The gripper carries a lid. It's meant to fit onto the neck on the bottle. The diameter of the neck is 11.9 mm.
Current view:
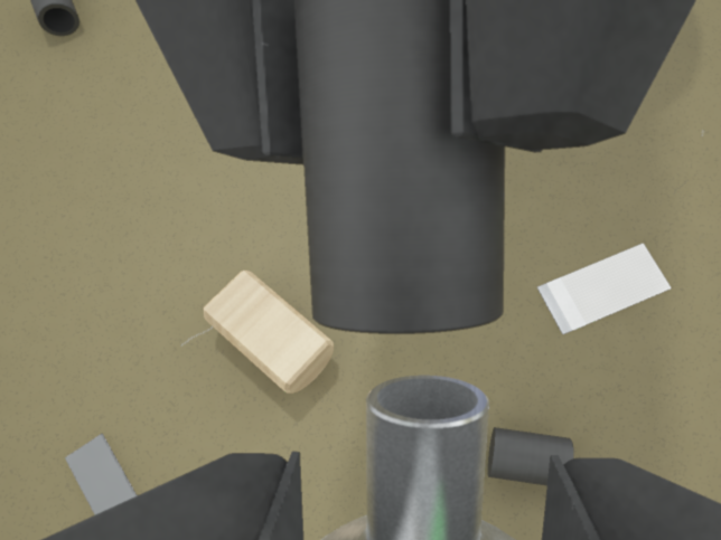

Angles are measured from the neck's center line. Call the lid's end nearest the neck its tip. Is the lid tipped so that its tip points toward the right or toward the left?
Its tip points toward the right.
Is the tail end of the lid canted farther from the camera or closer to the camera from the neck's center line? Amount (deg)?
6.0° farther
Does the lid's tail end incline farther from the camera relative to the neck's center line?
Yes
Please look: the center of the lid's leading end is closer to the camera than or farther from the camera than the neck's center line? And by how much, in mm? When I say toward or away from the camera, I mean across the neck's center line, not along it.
0.4 mm closer
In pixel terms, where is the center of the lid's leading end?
[407, 315]
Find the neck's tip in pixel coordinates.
[427, 397]
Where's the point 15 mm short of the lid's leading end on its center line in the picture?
[403, 144]
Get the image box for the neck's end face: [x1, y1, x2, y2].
[366, 374, 489, 425]
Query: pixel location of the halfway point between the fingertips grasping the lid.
[406, 153]
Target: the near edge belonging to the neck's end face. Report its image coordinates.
[428, 425]
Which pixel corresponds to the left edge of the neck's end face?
[366, 395]
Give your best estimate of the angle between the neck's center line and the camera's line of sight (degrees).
65.9
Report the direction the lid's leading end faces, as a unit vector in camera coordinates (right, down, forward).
[0.02, 0.98, 0.20]
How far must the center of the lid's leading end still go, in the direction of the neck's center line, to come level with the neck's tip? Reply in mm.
8.3 mm
